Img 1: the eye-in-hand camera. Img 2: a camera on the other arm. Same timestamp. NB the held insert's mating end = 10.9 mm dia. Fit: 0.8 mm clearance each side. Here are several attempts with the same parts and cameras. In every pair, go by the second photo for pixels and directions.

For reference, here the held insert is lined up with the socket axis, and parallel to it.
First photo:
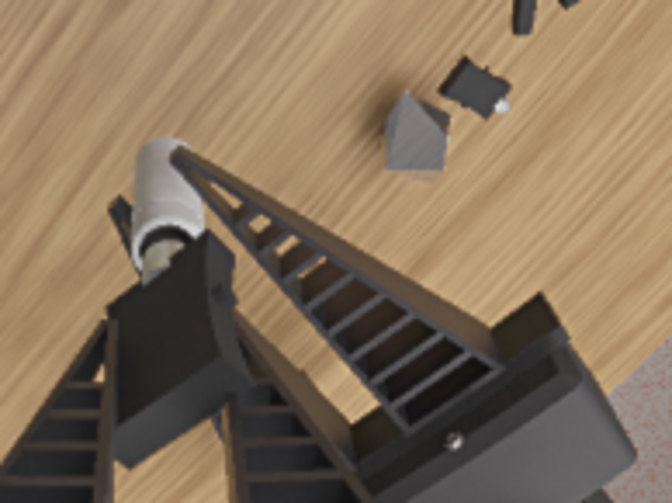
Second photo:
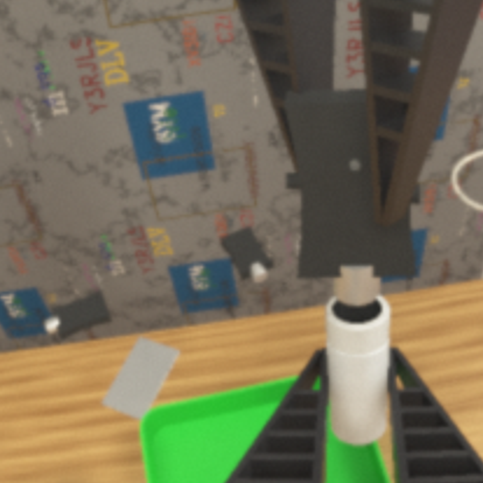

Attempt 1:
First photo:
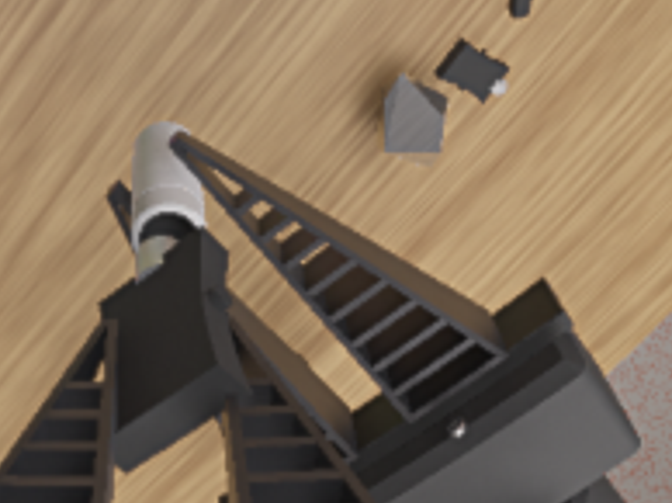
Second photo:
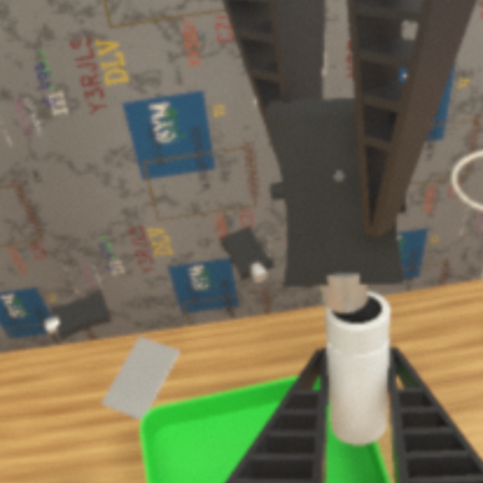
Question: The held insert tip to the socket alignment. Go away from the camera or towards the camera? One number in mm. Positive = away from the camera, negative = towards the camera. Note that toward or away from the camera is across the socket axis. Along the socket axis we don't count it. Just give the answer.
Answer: 0.8
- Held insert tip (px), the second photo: [345, 298]
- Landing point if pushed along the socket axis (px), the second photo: [345, 310]

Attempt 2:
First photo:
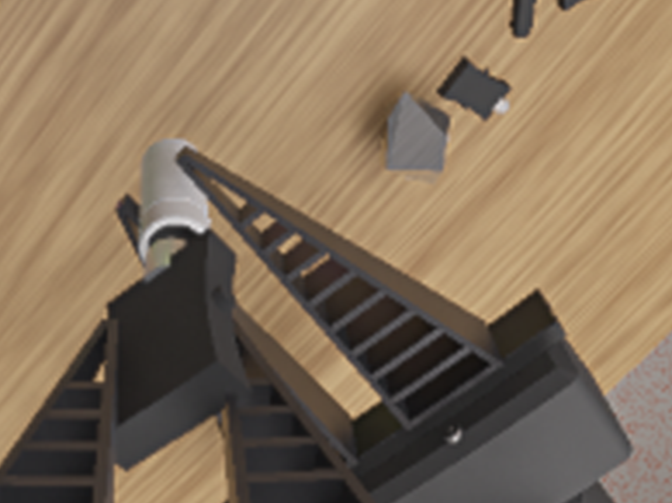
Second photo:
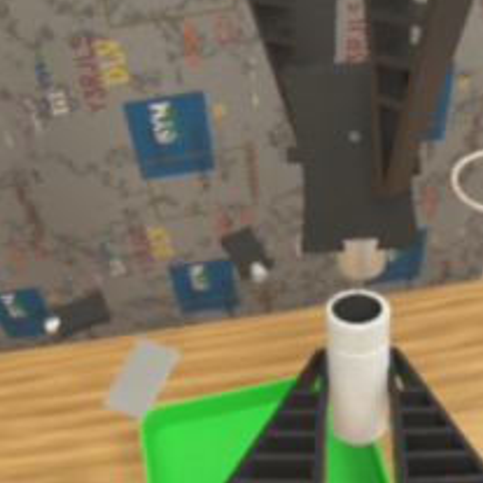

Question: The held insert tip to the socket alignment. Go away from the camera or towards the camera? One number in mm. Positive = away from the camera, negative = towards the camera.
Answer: -3.1
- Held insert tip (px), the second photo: [361, 266]
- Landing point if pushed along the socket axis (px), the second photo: [362, 300]

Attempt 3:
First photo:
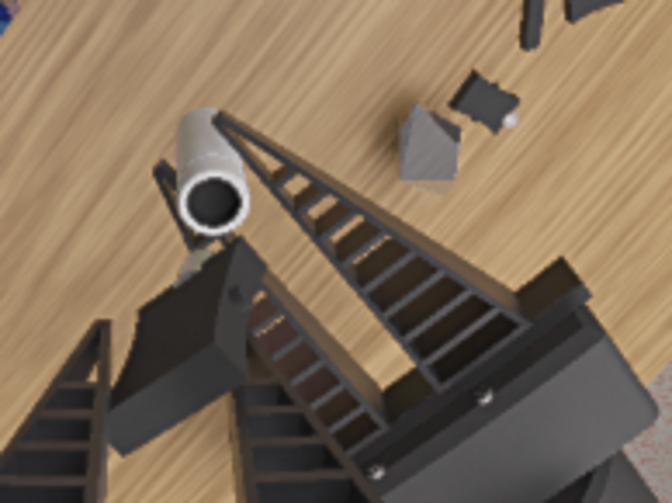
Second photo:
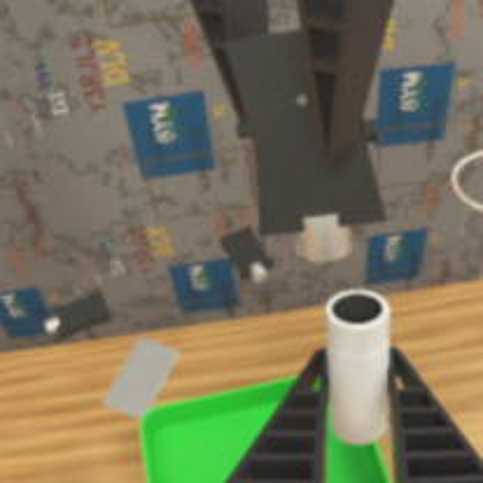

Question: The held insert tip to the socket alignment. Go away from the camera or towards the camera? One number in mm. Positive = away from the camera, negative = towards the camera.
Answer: 3.4
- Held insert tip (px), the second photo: [327, 251]
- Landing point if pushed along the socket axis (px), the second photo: [330, 318]

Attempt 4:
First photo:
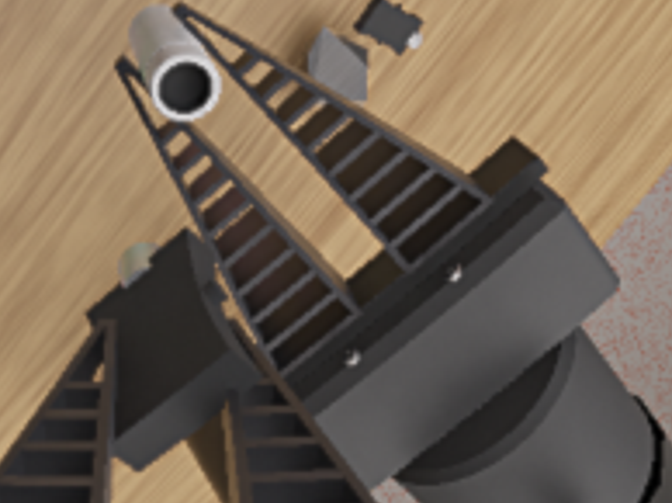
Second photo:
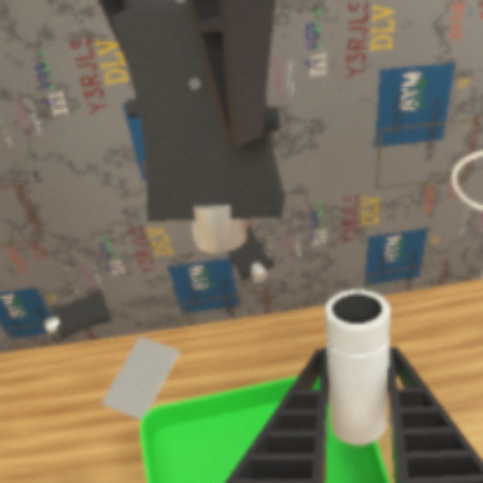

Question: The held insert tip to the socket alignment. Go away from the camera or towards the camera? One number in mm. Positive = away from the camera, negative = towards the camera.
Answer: 8.5
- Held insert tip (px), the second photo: [220, 239]
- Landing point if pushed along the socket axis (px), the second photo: [236, 340]
